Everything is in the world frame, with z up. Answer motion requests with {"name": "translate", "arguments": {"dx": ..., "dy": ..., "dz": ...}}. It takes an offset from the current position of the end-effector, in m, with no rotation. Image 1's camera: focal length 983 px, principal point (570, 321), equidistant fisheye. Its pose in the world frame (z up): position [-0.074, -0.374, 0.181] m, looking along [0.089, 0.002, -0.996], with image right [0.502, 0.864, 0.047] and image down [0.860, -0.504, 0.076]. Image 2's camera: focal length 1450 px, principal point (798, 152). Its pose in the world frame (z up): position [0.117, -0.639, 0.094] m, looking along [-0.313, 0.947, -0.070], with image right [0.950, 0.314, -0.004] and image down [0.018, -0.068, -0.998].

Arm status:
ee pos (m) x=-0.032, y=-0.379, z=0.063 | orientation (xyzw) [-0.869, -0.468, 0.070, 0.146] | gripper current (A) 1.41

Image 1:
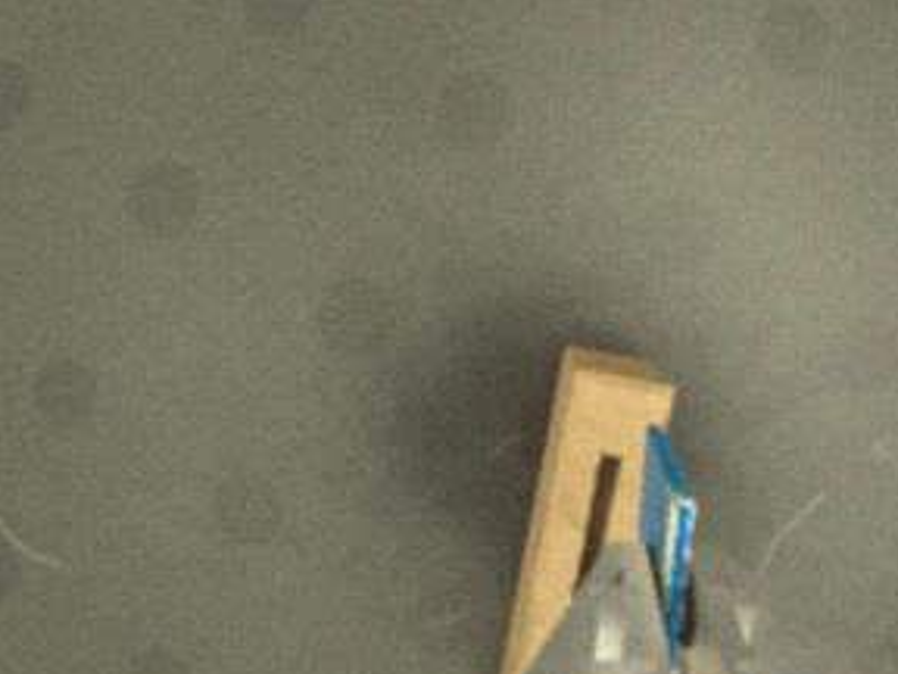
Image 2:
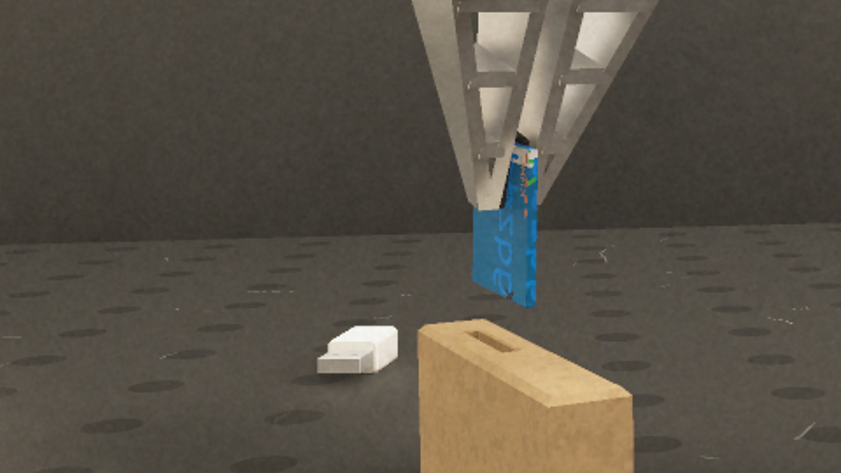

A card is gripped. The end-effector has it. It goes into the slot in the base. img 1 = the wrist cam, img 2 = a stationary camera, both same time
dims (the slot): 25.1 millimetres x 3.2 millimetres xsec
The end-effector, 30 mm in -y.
{"name": "translate", "arguments": {"dx": 0.000, "dy": -0.030, "dz": 0.000}}
